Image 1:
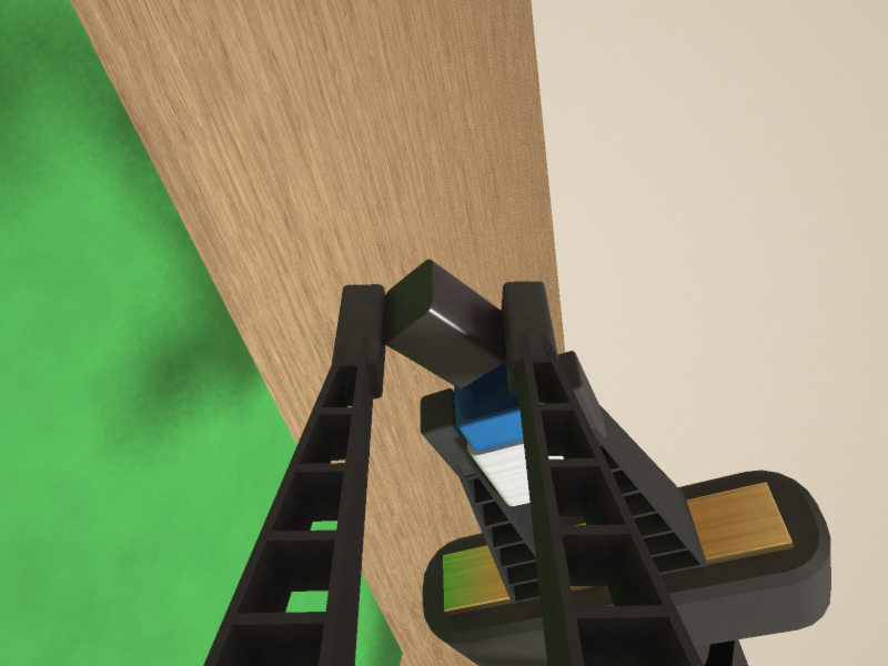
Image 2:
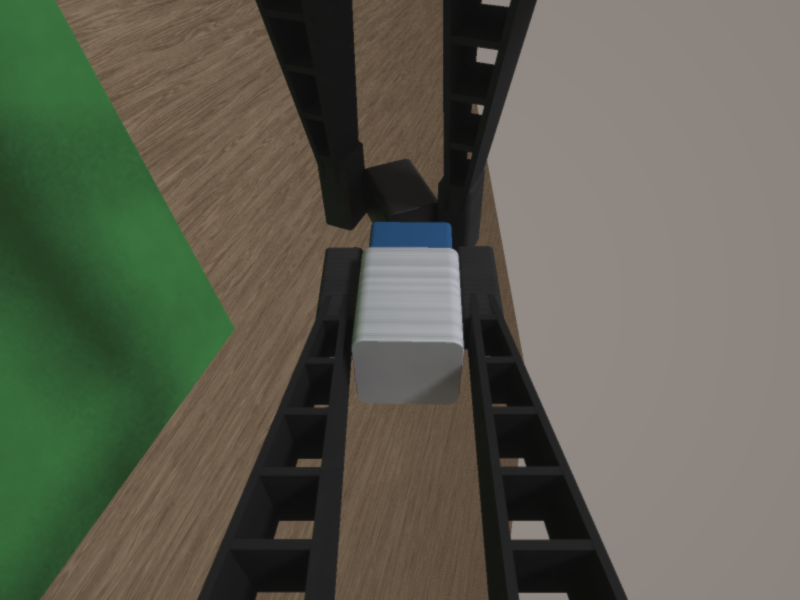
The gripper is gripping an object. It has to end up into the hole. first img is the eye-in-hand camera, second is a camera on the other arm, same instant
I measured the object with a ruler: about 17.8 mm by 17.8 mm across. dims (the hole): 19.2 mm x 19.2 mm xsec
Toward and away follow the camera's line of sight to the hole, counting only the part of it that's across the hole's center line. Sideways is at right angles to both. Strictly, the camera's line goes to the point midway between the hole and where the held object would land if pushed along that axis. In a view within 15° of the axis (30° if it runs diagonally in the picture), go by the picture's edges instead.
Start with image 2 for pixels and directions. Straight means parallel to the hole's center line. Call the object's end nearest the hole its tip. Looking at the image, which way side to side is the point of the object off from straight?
Right
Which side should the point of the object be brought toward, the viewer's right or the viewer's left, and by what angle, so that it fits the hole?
The viewer's left, 22°
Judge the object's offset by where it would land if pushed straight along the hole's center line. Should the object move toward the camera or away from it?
toward
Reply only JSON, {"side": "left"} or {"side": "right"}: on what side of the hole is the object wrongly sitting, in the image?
{"side": "right"}
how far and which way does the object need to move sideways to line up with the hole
1.2 mm left
